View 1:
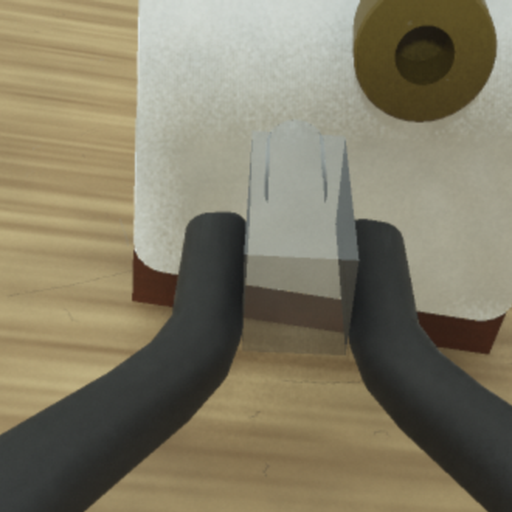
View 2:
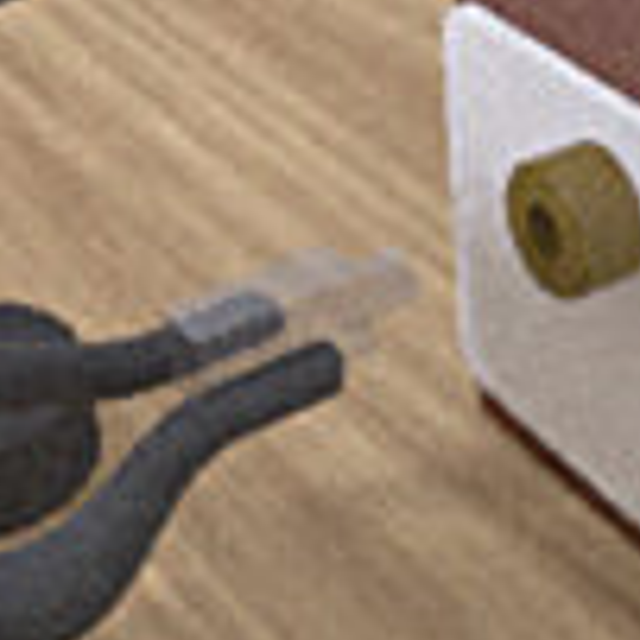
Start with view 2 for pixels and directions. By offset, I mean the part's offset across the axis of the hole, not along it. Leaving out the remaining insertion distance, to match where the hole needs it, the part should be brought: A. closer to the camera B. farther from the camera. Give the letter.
A

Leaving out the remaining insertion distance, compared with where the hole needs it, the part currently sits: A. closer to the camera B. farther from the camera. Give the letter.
B

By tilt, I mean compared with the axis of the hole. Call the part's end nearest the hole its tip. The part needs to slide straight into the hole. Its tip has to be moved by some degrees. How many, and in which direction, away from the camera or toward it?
2.3 degrees, toward the camera.

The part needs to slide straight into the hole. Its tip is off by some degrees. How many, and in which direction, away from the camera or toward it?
2.3 degrees, away from the camera.

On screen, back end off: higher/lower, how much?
Lower, 2.3°

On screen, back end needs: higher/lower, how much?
Higher, 2.3°

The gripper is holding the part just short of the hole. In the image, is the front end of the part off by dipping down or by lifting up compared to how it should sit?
up
